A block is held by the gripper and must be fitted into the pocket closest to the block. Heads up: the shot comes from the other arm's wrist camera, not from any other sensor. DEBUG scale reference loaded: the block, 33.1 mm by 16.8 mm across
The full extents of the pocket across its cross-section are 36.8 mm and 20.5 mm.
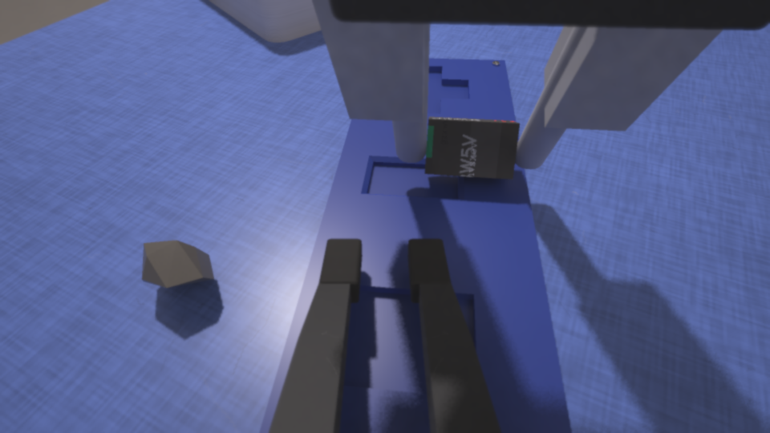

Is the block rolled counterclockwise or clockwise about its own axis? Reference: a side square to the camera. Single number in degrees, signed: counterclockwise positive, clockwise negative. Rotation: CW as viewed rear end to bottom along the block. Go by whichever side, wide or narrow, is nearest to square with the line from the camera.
5
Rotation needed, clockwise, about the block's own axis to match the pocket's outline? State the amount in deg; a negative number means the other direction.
-1
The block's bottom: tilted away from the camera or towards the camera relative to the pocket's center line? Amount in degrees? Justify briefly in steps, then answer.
If it were straight, the block would be seen about 50° from end-on
It's seen about 80° from end-on
Its rear end leans 80 - 50 = 30° away from the camera, so its bottom points towards the camera
Answer: 30° towards
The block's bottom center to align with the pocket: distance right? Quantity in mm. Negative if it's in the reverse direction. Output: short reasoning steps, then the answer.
Bottom at (466, 172), pocket at (414, 176)
Gap along the axis ≈ 4.4 mm
Pushed straight in, it lands at (465, 181)
Its miss has a component of 51.7 px right
Scale that way ≈ 2.46 px/mm
Offset = 51.7 / 2.46 = 21.0 mm
Answer: -21.0
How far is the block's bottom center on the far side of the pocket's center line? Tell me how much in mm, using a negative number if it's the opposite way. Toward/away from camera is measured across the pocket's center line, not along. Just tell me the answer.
-0.4
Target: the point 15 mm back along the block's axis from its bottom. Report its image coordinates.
(470, 134)
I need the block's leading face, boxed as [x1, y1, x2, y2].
[424, 166, 512, 179]
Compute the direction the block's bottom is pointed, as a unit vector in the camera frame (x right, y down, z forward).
[-0.04, 0.96, 0.28]
